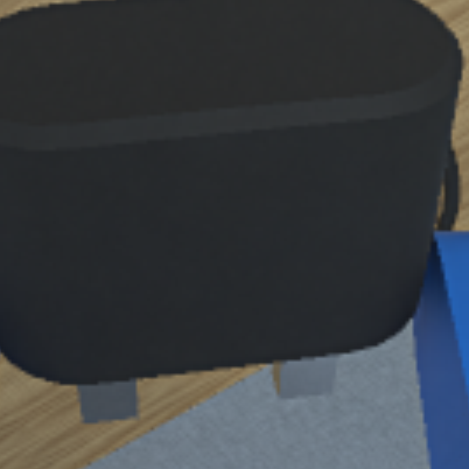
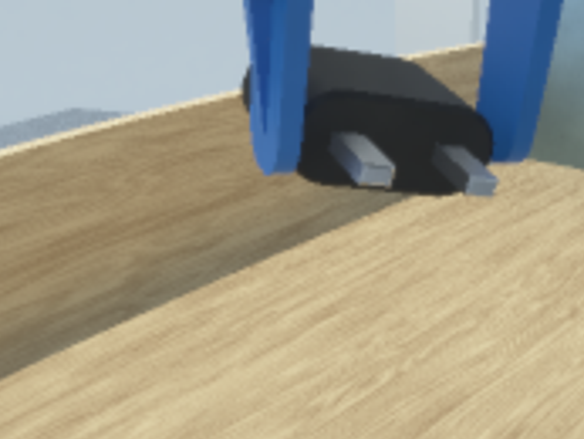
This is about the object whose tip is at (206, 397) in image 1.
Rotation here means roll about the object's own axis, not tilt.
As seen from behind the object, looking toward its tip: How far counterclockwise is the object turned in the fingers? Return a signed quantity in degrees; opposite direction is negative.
9
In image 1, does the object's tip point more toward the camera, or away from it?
Away
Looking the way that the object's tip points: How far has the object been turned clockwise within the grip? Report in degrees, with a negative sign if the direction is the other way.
-9
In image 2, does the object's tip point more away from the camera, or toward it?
Toward
